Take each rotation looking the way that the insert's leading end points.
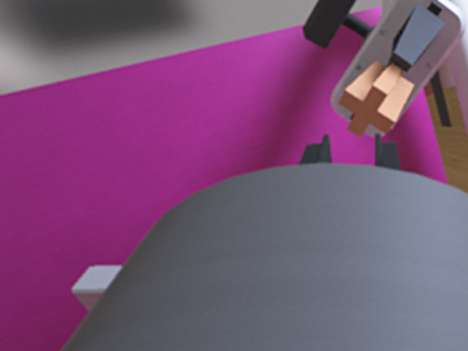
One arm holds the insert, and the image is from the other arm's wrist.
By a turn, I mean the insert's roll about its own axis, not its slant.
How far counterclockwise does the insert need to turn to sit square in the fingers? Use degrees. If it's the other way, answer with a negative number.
3
